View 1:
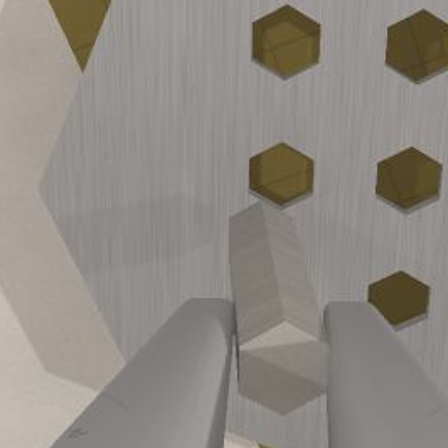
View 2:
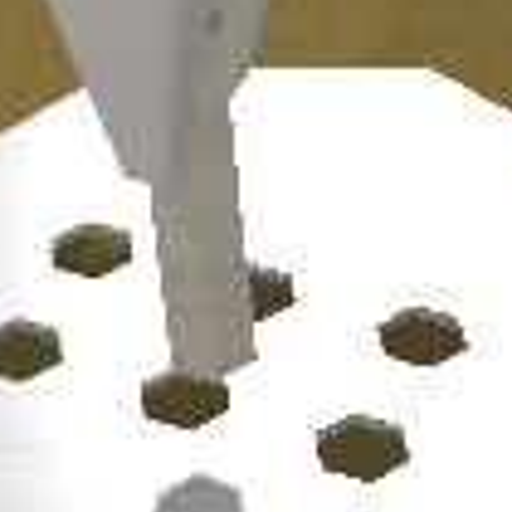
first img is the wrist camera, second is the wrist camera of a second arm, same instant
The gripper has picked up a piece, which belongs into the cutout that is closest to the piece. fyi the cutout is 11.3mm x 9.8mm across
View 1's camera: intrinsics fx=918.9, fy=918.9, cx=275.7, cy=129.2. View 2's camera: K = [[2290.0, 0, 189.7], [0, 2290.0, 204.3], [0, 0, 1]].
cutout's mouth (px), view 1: (281, 176)
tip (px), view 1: (260, 235)
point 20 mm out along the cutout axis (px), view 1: (279, 237)
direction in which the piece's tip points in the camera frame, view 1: [-0.08, -0.23, 0.97]
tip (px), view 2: (212, 353)
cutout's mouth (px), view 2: (185, 397)
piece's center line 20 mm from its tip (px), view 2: (193, 191)
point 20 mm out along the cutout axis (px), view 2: (179, 257)
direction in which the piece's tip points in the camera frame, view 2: [0.10, 0.85, 0.51]
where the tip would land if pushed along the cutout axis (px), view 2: (214, 423)
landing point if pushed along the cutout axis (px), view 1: (262, 204)

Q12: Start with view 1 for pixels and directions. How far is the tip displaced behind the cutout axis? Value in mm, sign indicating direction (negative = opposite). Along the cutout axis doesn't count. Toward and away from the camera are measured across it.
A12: 5

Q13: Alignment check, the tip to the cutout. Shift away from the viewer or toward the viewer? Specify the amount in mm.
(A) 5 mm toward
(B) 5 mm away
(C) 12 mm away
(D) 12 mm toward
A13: A

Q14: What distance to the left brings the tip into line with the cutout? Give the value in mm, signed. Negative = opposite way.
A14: -3

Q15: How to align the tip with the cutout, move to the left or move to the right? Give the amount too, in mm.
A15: right, 3 mm

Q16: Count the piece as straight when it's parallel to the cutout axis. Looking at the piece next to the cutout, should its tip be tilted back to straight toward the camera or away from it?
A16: Its tip should be tilted back toward the camera.

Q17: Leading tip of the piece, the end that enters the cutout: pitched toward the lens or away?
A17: Away

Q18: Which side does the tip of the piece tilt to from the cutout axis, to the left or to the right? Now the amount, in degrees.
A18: left, 4.9°

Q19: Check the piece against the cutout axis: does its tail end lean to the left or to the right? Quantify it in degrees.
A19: right, 4.9°

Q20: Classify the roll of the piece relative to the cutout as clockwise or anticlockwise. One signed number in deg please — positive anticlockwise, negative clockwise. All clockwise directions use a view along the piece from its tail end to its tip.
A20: 0.7

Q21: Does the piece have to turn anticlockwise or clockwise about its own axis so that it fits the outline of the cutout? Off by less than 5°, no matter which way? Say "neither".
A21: neither
